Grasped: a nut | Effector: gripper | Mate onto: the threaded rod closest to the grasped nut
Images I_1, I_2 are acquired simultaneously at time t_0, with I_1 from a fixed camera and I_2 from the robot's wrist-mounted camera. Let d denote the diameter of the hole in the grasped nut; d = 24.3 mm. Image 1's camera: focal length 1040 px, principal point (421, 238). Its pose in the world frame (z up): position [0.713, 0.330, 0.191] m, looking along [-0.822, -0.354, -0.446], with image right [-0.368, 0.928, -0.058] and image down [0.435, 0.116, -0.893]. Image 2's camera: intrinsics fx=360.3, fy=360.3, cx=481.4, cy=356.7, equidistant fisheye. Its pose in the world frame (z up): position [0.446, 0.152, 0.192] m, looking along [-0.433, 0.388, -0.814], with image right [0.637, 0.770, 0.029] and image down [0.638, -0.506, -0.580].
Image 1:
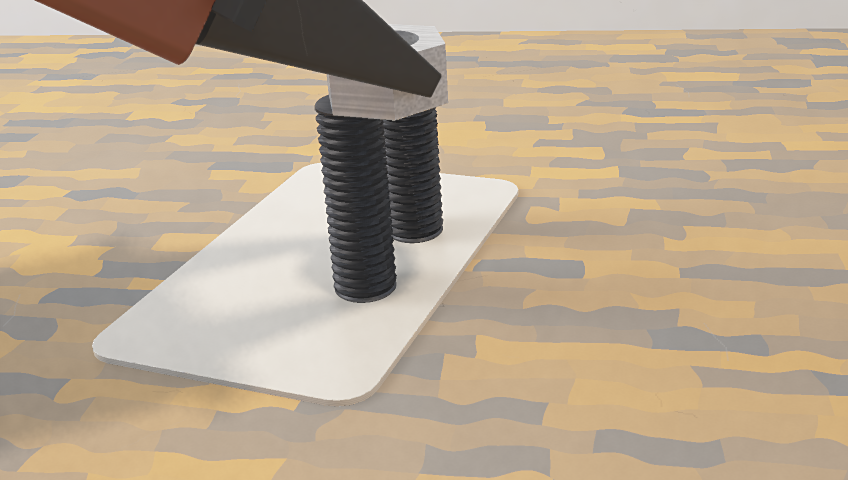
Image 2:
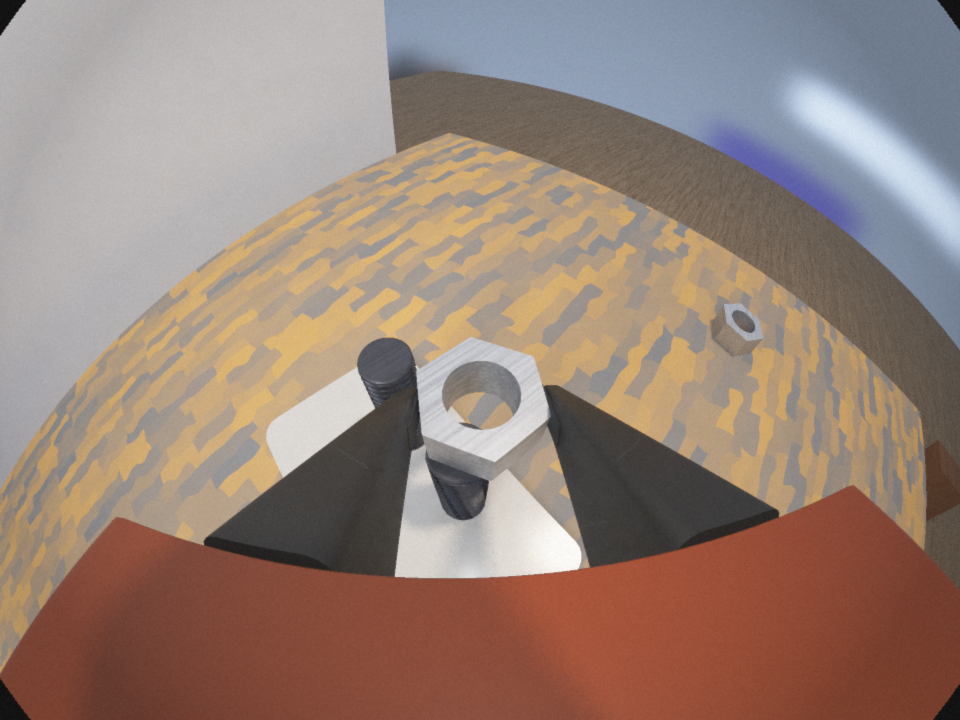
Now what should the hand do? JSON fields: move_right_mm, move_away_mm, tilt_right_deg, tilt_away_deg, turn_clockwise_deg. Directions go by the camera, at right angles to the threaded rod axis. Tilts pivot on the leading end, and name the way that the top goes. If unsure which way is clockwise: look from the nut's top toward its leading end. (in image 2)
{"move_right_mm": -7.2, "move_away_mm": -11.3, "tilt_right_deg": 0, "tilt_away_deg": 0, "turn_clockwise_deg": 0}
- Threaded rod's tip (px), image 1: (348, 101)
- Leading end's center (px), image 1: (387, 99)
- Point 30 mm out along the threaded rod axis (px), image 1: (339, 13)
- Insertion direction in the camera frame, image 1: [0.06, 0.89, 0.45]
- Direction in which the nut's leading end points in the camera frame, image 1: [0.06, 0.89, 0.45]
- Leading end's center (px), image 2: (480, 421)
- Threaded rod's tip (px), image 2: (459, 451)
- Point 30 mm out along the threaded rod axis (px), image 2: (456, 412)
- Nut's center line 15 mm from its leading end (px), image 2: (481, 401)
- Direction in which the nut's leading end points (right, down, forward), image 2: [-0.03, 0.58, 0.81]
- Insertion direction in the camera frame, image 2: [-0.03, 0.58, 0.81]
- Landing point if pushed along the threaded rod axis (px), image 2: (480, 422)
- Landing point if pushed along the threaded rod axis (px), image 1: (387, 99)
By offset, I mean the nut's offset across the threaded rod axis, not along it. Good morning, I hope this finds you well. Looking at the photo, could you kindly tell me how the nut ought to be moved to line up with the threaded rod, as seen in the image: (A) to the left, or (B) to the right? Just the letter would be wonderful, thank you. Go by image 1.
A
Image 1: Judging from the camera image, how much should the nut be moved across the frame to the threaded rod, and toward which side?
13.3 mm toward the left
